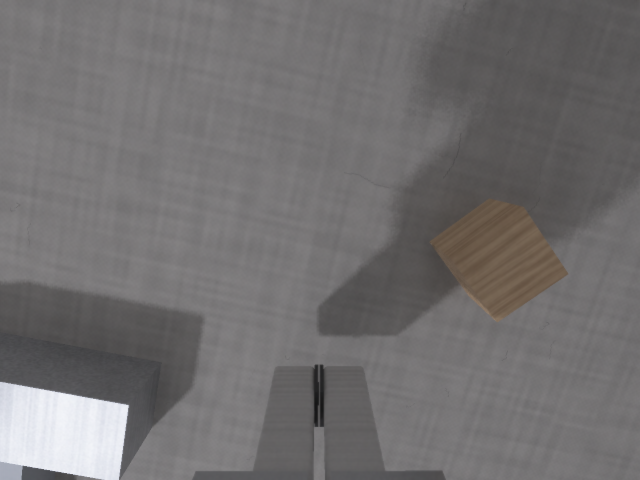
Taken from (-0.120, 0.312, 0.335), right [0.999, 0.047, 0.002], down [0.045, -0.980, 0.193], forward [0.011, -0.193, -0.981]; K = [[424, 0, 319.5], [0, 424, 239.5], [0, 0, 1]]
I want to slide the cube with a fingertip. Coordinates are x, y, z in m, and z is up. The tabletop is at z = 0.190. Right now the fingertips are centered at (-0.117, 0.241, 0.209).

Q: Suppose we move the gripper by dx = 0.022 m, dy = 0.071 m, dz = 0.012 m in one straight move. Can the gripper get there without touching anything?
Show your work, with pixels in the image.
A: Path of the gripper's tip: (319, 380) to (415, 160)
Height above the table: 0.019 m to 0.031 m
Nothing is in the way.
Answer: Yes

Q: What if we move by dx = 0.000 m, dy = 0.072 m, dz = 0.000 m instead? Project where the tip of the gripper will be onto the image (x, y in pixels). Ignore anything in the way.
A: (330, 153)

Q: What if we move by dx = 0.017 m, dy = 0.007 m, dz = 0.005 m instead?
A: (373, 370)
